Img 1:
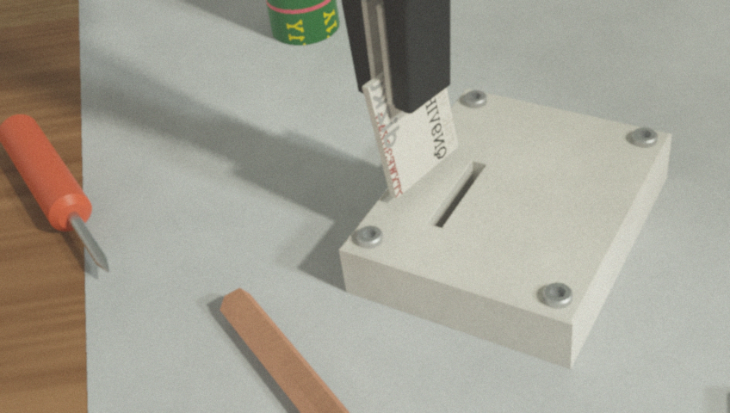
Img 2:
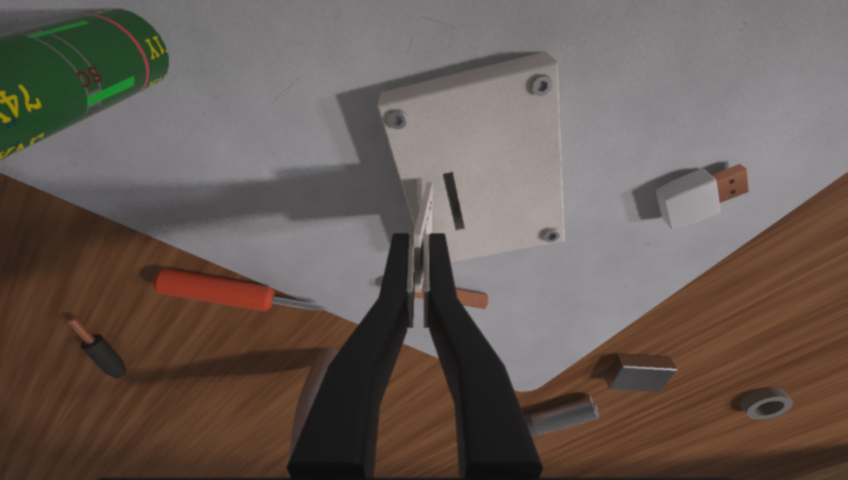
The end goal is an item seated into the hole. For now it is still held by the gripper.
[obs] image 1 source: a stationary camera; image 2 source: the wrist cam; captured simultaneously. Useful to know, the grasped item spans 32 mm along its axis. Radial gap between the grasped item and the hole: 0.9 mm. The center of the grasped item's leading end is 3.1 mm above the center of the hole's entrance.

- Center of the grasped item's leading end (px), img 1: [425, 171]
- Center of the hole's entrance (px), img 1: [457, 192]
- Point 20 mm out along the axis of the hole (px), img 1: [453, 128]
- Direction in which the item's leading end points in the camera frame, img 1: [0.22, 0.78, 0.59]
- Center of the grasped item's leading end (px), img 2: [429, 209]
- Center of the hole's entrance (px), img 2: [453, 202]
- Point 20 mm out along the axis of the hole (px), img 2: [457, 233]
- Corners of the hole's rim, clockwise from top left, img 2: [441, 174], [452, 172], [464, 228], [455, 230]
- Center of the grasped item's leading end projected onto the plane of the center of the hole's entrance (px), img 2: [429, 205]
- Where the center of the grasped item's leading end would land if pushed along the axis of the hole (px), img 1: [426, 180]
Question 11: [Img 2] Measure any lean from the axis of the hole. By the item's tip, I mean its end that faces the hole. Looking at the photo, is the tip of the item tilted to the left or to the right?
To the right.
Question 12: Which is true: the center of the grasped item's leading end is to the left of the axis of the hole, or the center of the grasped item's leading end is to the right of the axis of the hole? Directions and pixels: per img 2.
Left
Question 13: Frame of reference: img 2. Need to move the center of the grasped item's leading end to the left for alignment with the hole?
No
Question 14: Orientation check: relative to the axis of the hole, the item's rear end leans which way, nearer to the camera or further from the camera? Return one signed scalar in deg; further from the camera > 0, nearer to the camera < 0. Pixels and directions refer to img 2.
+1
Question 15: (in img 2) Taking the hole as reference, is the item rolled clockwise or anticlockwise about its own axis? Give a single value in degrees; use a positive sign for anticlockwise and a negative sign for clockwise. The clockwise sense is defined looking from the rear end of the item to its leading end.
-13
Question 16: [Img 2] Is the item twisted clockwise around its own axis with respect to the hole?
Yes
